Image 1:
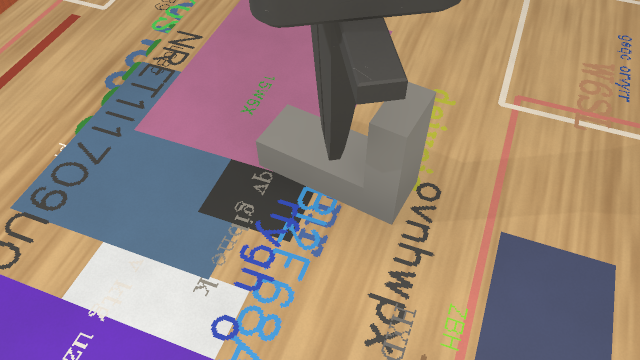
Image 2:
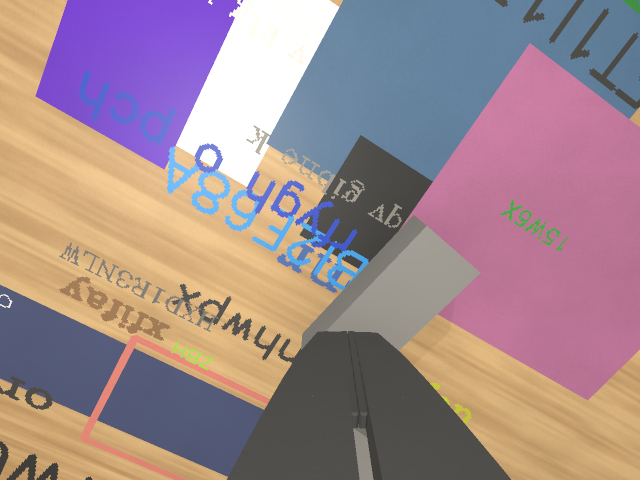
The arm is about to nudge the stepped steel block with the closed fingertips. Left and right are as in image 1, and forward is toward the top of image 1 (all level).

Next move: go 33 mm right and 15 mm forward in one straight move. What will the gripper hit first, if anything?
The stepped steel block
